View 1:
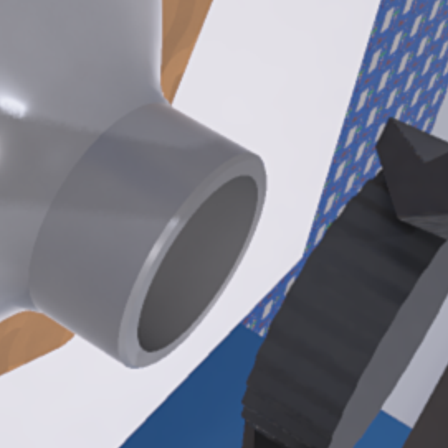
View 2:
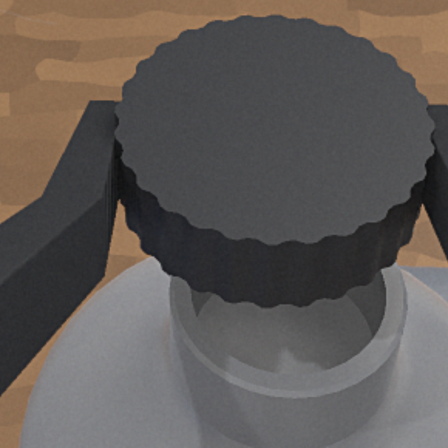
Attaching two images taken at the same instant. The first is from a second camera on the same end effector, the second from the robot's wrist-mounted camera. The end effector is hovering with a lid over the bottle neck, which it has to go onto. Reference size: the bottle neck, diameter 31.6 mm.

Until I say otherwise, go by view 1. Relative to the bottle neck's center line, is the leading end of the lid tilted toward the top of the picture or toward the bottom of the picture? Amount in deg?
0°

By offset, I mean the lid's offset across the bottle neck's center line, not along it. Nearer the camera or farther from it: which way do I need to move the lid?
Nearer the camera.

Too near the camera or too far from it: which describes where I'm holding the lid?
Too far from it.

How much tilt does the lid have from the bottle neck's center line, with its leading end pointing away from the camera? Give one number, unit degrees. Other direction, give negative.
0
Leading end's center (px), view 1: x=325, y=295
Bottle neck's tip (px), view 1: x=200, y=264
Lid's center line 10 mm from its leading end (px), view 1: x=393, y=335
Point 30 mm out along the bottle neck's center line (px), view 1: x=404, y=387
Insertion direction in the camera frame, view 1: [-0.84, -0.48, 0.25]
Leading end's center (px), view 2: x=269, y=181
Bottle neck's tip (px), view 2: x=288, y=287
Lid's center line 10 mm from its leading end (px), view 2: x=273, y=126
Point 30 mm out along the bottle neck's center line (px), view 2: x=304, y=130
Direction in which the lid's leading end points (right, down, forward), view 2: [-0.02, 0.73, 0.69]
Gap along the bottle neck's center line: 15 mm
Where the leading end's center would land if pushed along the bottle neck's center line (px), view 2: x=263, y=255
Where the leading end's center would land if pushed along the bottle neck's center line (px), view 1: x=227, y=237
